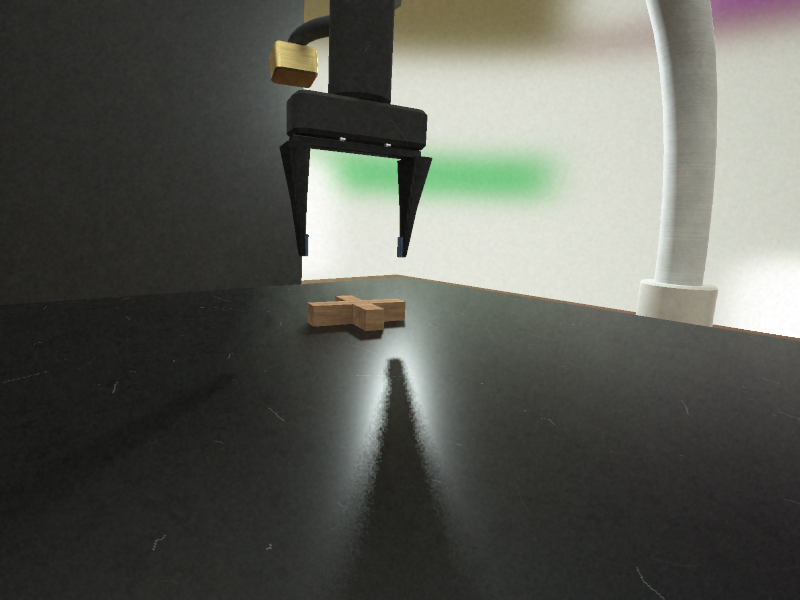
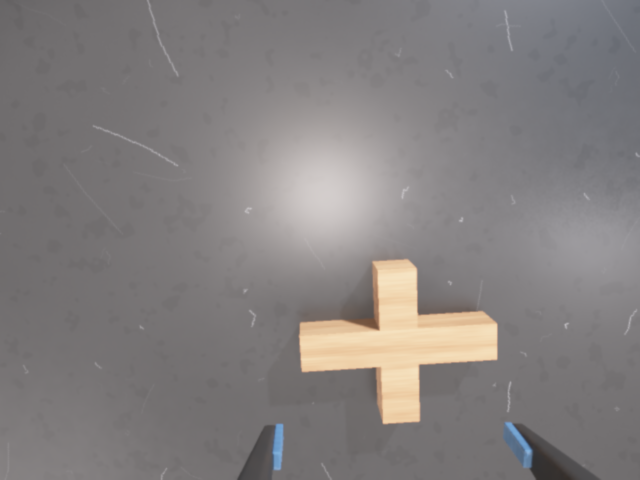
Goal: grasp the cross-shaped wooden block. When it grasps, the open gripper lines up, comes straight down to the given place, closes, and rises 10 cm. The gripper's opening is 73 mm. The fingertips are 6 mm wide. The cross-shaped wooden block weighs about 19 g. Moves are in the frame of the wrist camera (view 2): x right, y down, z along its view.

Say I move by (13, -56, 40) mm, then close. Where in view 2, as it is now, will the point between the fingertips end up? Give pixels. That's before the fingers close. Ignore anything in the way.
(410, 257)

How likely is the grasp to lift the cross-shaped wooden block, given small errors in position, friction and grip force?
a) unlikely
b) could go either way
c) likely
b

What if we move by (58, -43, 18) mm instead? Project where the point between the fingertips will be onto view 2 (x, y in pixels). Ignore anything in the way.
(542, 295)

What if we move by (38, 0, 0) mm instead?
(508, 430)

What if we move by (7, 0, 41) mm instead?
(394, 391)

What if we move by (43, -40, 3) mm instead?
(519, 307)

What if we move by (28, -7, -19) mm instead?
(501, 434)

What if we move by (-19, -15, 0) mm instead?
(336, 384)
